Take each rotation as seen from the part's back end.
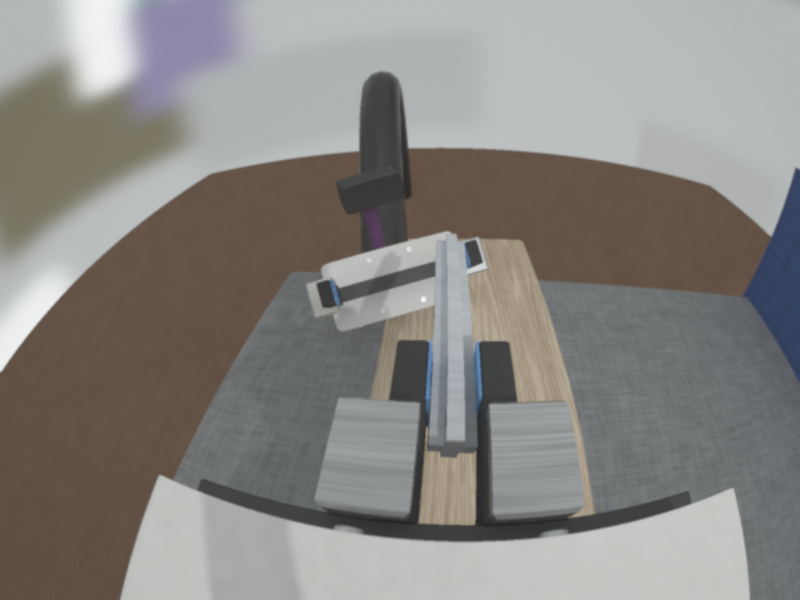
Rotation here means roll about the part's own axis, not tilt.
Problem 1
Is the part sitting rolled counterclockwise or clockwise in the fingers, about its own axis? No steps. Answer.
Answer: Clockwise
